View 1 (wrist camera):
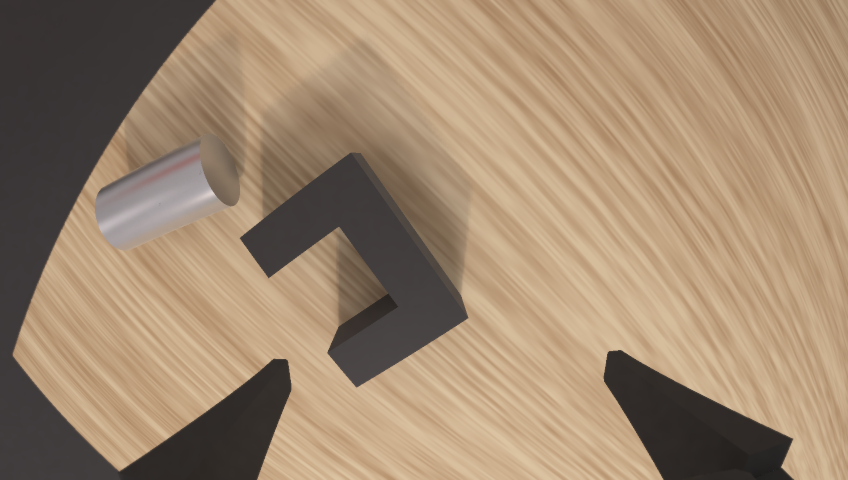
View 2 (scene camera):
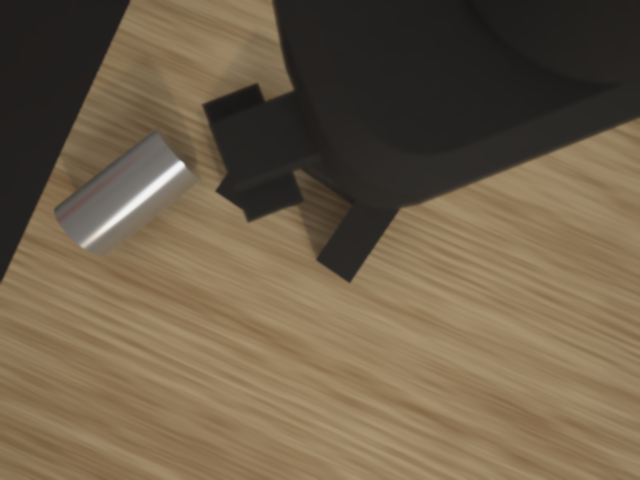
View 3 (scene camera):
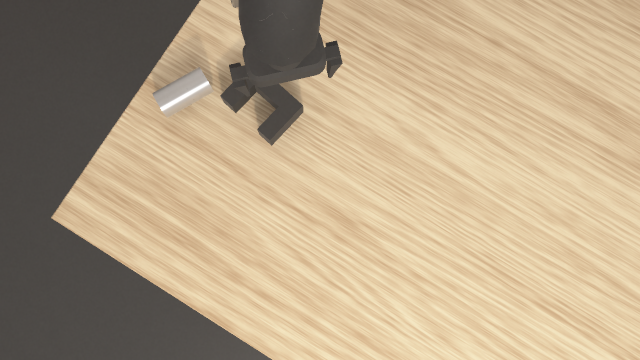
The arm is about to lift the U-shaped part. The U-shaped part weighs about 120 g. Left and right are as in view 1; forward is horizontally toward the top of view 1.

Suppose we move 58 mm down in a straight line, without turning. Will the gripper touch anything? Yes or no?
No
